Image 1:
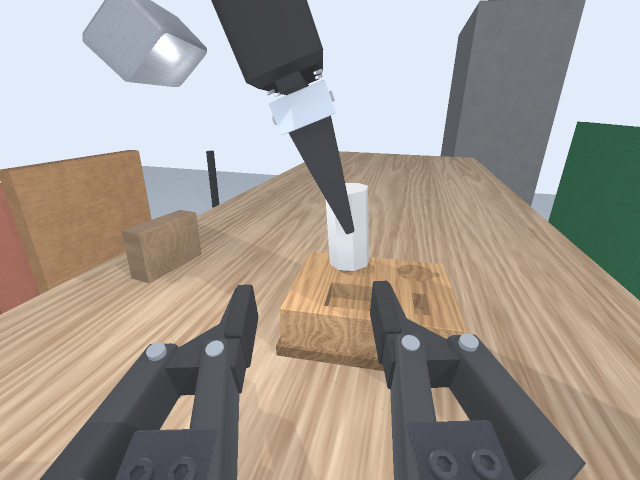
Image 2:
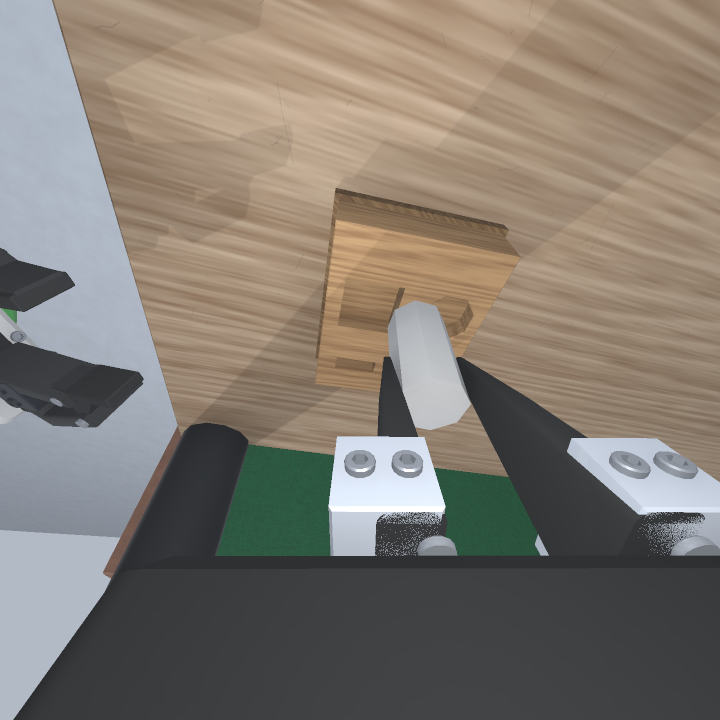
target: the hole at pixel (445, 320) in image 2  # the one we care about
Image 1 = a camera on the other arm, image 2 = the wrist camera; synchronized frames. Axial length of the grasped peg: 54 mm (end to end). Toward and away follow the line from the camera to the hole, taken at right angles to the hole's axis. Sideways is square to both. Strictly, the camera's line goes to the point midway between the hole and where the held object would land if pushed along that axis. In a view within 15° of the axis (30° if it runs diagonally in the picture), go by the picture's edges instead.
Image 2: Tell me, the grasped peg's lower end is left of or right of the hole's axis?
left

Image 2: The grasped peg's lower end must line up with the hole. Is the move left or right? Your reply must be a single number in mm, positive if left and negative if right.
-16.0

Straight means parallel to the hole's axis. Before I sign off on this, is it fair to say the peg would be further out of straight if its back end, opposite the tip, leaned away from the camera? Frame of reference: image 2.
No

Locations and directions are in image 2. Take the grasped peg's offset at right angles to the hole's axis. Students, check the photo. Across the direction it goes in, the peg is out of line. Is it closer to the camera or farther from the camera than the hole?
Closer

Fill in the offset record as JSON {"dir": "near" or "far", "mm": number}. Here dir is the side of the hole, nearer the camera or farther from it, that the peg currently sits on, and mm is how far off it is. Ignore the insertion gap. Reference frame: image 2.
{"dir": "near", "mm": 14.3}
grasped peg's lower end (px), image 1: [349, 261]
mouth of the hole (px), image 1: [356, 266]
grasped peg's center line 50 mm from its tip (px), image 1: [346, 194]
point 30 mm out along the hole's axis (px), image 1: [358, 231]
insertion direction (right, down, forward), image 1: [-0.02, 0.93, 0.38]
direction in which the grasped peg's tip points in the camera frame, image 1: [0.07, 0.91, 0.40]
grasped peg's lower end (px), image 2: [415, 325]
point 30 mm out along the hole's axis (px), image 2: [458, 357]
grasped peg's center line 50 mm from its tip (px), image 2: [429, 397]
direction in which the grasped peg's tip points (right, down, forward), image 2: [0.02, -0.64, 0.77]
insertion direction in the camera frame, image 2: [-0.01, -0.70, 0.71]
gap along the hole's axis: 14.3 mm
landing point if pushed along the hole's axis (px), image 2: [412, 308]
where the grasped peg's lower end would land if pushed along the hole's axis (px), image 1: [348, 278]
